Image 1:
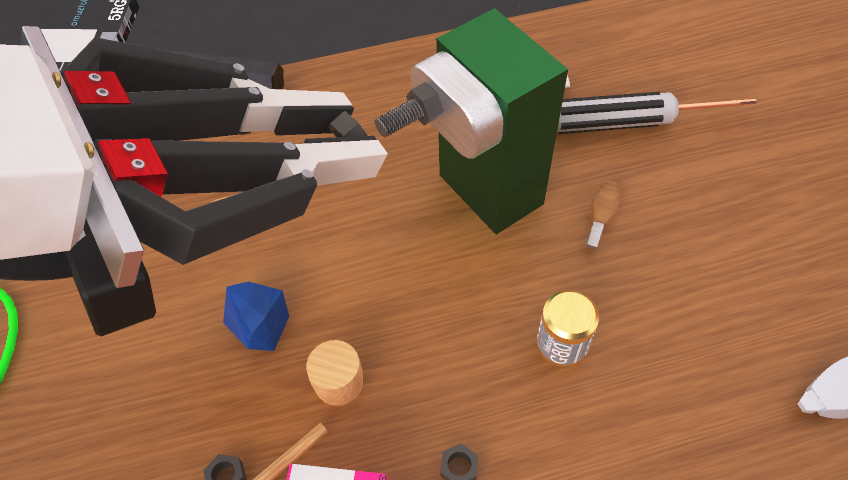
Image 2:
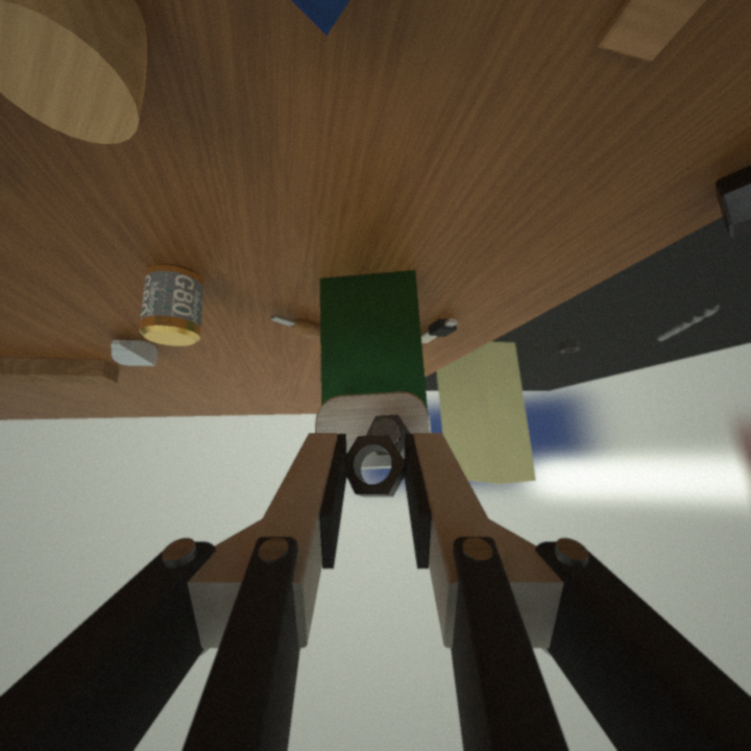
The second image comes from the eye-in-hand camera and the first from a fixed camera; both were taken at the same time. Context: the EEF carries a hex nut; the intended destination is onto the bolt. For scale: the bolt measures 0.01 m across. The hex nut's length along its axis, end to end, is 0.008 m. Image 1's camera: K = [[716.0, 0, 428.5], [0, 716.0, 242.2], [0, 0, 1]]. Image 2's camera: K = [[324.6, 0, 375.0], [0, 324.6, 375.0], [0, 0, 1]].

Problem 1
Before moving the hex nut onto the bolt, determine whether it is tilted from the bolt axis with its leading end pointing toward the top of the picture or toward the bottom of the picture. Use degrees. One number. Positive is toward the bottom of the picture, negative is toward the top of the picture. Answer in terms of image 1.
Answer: -13
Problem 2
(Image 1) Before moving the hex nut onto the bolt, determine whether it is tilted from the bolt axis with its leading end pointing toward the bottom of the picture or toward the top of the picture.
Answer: Up
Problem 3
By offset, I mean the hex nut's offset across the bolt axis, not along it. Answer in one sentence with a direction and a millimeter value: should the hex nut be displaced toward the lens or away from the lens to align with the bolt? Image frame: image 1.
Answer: It should be displaced 10.1 mm away from the lens.
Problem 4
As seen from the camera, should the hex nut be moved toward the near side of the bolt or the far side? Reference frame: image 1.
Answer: far
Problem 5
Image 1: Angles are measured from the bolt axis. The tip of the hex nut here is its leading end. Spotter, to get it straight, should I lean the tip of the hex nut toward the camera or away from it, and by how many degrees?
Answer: Away from the camera, 5°
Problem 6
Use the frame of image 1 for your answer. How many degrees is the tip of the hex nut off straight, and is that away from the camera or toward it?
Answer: 5°, toward the camera
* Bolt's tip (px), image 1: (380, 128)
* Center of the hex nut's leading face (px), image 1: (356, 126)
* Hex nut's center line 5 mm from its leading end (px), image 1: (347, 134)
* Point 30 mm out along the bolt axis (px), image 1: (323, 159)
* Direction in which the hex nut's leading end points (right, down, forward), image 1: [0.71, -0.68, 0.17]
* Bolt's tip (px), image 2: (385, 432)
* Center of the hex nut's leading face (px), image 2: (378, 468)
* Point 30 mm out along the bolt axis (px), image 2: (379, 426)
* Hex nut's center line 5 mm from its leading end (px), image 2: (374, 465)
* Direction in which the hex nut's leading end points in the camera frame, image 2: [0.21, 0.41, 0.89]
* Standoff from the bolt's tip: 12.7 mm
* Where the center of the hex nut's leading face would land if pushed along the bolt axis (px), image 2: (381, 466)
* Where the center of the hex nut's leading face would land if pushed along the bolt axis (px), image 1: (380, 113)
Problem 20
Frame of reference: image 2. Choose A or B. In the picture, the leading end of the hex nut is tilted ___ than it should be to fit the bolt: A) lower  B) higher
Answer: A
